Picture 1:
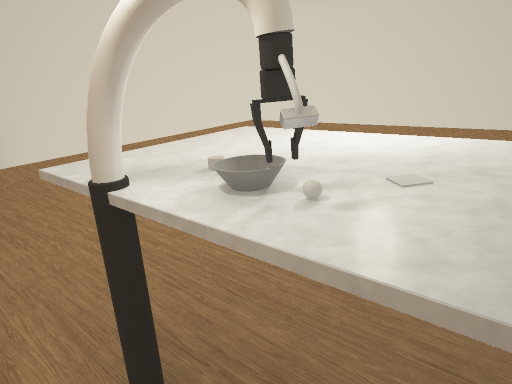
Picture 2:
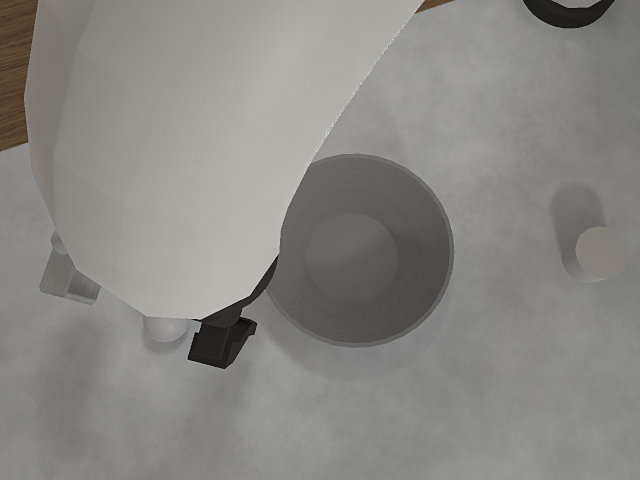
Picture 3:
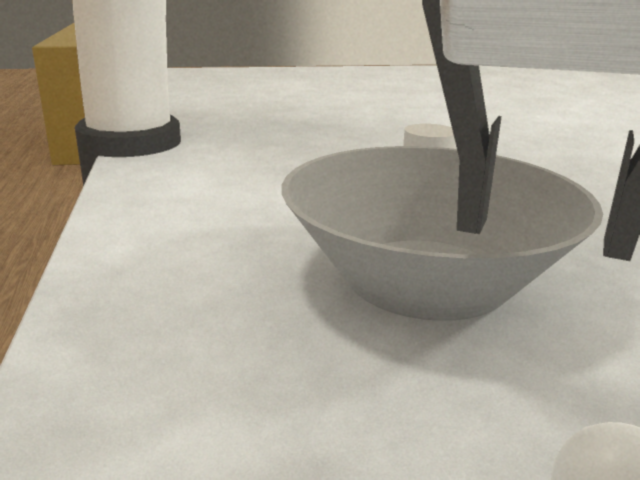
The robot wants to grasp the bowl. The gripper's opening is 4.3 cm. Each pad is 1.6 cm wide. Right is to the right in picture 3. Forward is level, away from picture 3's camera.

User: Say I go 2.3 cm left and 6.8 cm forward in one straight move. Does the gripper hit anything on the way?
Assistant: No.
